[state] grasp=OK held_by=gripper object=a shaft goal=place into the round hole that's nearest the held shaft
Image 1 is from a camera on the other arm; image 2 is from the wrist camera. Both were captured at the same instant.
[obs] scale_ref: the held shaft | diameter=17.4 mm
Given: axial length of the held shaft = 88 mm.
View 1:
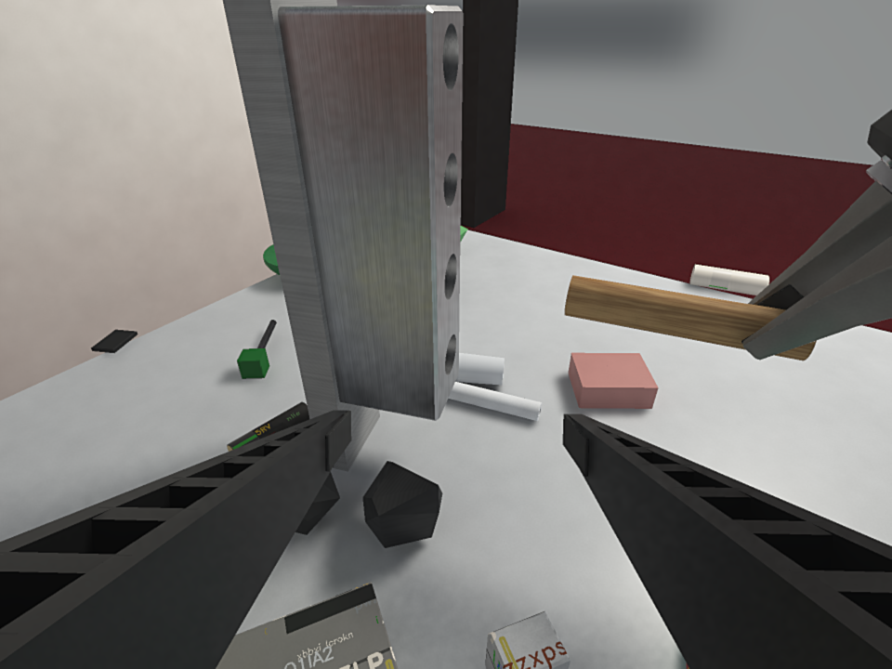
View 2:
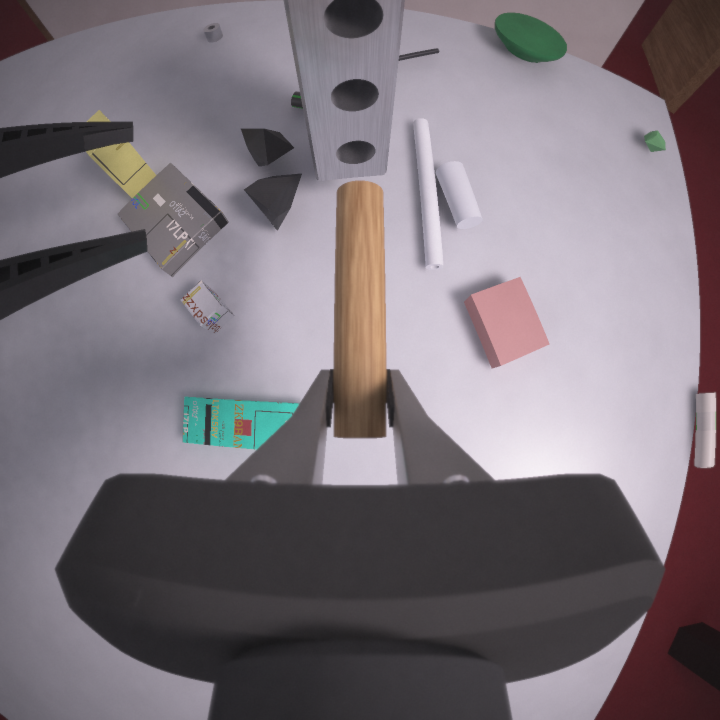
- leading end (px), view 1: (569, 295)
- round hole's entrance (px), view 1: (450, 276)
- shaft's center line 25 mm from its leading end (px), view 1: (630, 306)
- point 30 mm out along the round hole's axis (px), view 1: (516, 285)
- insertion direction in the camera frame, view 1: [-0.96, -0.15, 0.23]
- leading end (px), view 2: (359, 192)
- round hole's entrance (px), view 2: (354, 95)
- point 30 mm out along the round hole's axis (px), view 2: (362, 145)
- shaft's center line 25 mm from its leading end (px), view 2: (359, 253)
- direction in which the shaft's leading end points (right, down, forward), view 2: [0.00, -0.99, 0.12]
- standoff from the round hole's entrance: 53.3 mm
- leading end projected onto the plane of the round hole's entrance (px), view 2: (346, 96)
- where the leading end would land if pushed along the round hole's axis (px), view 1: (448, 280)

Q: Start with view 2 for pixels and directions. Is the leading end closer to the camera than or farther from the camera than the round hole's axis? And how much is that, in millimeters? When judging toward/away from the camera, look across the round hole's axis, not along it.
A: 0.3 mm closer

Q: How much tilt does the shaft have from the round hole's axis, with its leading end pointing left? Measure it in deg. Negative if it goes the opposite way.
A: -6.2

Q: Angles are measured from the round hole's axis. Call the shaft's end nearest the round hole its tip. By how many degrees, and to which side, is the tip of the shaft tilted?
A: 6.2° to the right

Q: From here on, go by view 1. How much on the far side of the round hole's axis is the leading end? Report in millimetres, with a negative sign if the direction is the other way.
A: -3.2

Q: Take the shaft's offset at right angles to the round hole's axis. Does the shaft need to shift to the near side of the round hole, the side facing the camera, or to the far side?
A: far
